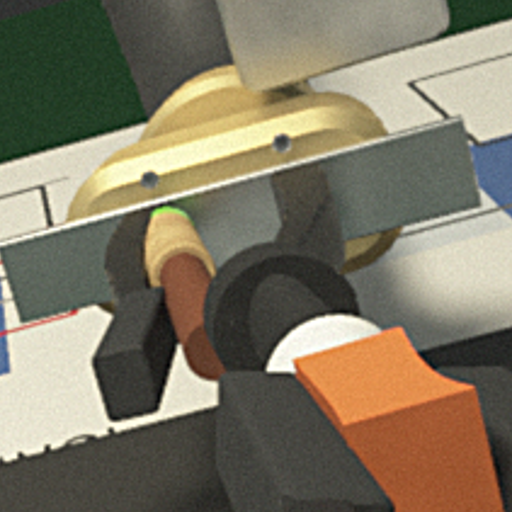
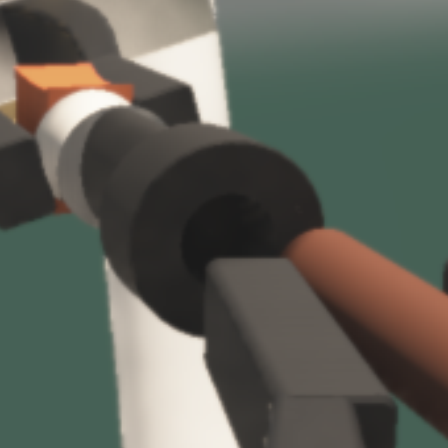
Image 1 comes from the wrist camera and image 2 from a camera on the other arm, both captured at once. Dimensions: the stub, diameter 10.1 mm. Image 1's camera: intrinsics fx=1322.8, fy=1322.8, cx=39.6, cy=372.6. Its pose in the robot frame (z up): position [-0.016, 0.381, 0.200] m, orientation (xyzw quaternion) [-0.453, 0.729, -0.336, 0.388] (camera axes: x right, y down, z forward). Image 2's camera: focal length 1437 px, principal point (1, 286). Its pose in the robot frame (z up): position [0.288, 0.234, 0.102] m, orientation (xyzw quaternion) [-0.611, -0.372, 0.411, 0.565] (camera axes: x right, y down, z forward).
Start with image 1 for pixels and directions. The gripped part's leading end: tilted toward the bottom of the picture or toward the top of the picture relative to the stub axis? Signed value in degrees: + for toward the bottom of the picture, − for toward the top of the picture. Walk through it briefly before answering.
Leading end at (272, 310)
50 mm back along its center line: (344, 395)
If it were straight, that would be at (331, 396)
The difference has a component of 0.8 px toward the top of the picture
At about 8.03 px/mm, that's 0.8 / 8.03 = 0.1 mm
Its tail end leans asin(0.1 / 50) = 0° that way
Answer: 0

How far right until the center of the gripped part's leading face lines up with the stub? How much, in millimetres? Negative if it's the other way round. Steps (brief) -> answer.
Leading end at (272, 310), stub at (215, 351)
Gap along the axis ≈ 0.5 mm
Pushed straight on, it lands at (271, 309)
Its miss has a component of 54.2 px right
Scale that way ≈ 6.36 px/mm
Offset = 54.2 / 6.36 = 8.5 mm
Answer: -8.5

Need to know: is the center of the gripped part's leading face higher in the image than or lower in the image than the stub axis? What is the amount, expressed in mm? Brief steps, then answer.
Leading end at (272, 310), stub at (215, 351)
Gap along the axis ≈ 0.5 mm
Pushed straight on, it lands at (271, 309)
Its miss has a component of 41.6 px toward the top of the picture
Scale that way ≈ 6.19 px/mm
Offset = 41.6 / 6.19 = 6.7 mm
Answer: Higher, 6.7 mm

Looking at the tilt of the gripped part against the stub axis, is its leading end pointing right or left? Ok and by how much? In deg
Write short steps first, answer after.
Leading end at (272, 310)
50 mm back along its center line: (344, 395)
If it were straight, that would be at (331, 396)
The difference has a component of 13.3 px right
At about 8.37 px/mm, that's 13.3 / 8.37 = 1.6 mm
Its tail end leans asin(1.6 / 50) = 2° that way, so its leading end points left
Answer: Left, 2°
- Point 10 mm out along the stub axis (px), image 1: (222, 366)
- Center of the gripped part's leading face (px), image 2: (228, 242)
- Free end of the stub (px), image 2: (319, 274)
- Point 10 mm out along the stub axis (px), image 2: (288, 252)
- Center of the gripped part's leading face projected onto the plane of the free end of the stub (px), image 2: (229, 243)
